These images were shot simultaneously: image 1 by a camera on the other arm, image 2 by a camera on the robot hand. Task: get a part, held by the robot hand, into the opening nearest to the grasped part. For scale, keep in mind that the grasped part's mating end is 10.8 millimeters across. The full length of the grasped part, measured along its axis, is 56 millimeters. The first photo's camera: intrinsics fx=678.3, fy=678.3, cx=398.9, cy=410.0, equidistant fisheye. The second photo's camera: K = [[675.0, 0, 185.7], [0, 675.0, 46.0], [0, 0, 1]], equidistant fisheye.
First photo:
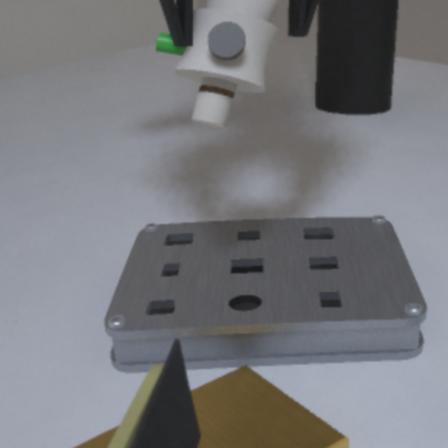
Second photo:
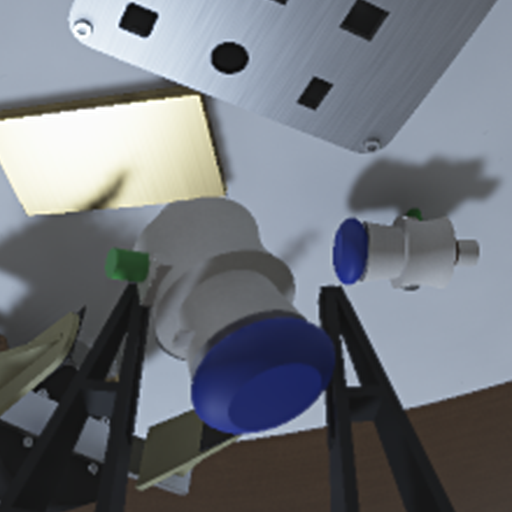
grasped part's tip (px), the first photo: (208, 123)
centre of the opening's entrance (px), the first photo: (245, 302)
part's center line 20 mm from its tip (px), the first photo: (225, 60)
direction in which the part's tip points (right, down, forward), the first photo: [-0.25, 0.93, 0.26]
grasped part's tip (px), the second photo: (179, 218)
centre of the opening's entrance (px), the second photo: (229, 58)
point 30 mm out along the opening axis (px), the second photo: (227, 120)
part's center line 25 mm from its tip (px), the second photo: (214, 286)
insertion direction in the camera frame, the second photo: [0.07, -0.53, 0.84]
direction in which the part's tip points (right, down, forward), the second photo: [-0.29, -0.33, 0.90]
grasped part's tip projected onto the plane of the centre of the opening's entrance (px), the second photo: (195, 60)
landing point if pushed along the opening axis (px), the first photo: (219, 311)

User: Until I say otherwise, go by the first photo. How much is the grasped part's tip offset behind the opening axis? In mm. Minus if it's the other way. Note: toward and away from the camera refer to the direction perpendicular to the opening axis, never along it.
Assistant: -4.6

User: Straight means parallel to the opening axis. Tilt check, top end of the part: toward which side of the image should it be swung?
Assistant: Left

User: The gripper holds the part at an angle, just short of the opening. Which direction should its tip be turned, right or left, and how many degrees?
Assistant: Right, 15 degrees

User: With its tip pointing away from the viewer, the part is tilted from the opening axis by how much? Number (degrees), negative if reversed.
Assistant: -19

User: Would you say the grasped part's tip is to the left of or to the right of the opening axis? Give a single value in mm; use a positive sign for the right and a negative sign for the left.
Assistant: -9.2

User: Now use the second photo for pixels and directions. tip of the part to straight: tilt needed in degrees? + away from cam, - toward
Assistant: -13°

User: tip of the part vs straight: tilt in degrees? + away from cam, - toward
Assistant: +13°
